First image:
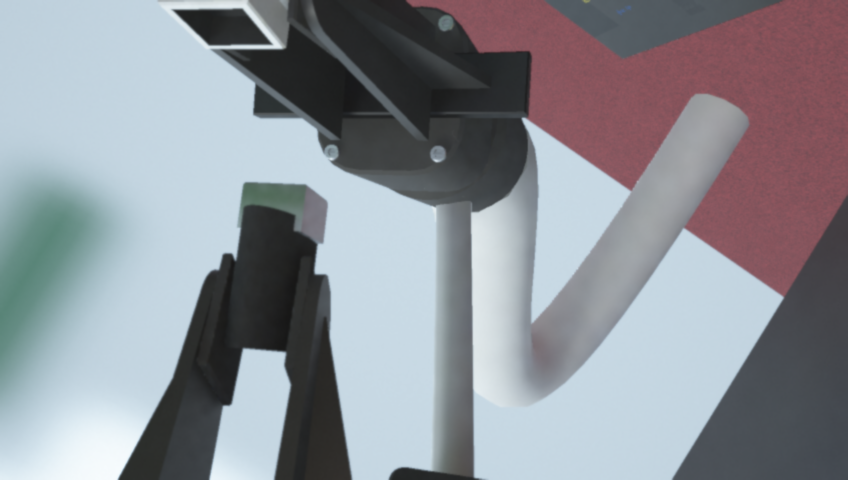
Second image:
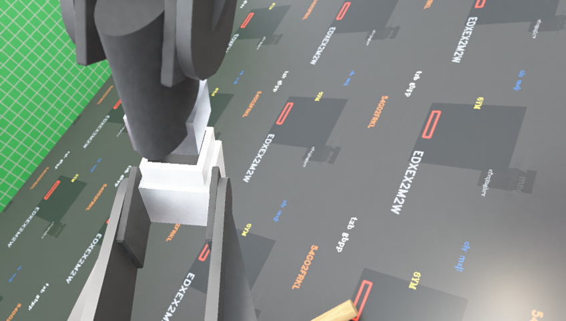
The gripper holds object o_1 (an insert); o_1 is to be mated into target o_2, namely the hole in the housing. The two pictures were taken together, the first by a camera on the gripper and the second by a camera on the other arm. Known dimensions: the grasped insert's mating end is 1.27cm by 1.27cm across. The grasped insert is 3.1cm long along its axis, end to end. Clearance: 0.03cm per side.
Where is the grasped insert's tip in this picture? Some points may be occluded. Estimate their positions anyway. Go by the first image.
[287, 191]

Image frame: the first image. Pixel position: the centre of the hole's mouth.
[224, 28]

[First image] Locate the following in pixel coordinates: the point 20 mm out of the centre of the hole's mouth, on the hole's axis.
[208, 134]

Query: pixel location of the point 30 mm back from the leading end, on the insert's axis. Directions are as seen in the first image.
[267, 344]

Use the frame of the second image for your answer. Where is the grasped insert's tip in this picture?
[174, 131]

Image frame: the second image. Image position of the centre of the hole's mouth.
[177, 145]

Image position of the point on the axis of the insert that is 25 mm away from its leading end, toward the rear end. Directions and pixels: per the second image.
[150, 22]

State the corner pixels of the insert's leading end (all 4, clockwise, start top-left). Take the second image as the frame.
[153, 109], [209, 113], [197, 155], [136, 151]

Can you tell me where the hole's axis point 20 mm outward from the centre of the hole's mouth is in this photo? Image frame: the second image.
[164, 88]

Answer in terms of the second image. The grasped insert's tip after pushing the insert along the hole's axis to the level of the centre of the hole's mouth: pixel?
[190, 203]

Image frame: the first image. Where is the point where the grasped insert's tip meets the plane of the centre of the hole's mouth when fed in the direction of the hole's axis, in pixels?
[302, 73]

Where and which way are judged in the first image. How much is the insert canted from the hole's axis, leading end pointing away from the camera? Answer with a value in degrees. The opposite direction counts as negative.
0

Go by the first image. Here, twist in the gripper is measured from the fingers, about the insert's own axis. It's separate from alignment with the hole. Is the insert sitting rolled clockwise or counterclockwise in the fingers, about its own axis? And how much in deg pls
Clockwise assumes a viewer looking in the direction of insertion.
counterclockwise, 11°

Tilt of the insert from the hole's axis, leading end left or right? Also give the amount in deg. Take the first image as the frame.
0°

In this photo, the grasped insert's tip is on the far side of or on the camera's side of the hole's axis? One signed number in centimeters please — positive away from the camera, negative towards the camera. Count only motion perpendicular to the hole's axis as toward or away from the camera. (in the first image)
+1.3

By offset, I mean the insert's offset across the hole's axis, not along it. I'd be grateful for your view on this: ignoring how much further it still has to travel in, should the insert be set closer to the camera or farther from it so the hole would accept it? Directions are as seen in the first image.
closer
